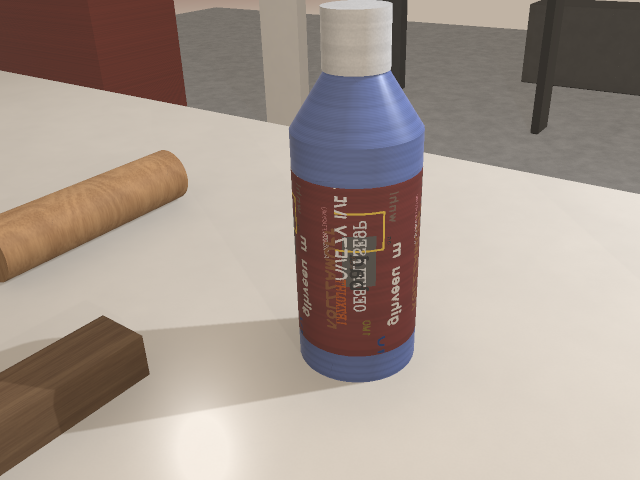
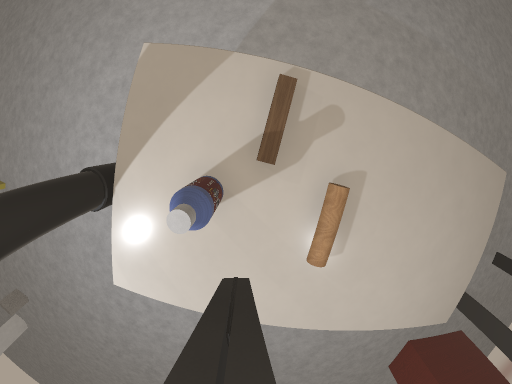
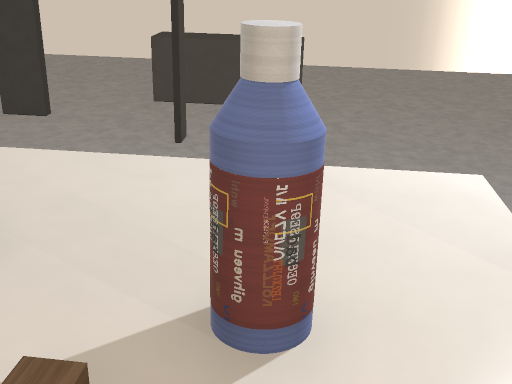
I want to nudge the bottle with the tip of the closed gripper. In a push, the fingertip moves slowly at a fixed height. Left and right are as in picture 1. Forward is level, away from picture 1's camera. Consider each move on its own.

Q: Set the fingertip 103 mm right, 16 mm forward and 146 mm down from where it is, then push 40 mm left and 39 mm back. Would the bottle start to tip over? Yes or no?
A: Yes

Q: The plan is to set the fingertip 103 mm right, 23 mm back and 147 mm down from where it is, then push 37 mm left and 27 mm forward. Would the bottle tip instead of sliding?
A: Yes

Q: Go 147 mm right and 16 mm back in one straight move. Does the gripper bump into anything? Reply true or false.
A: false

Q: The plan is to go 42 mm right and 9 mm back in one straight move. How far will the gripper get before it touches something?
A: All the way

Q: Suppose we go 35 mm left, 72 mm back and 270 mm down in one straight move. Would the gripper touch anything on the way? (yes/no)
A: no
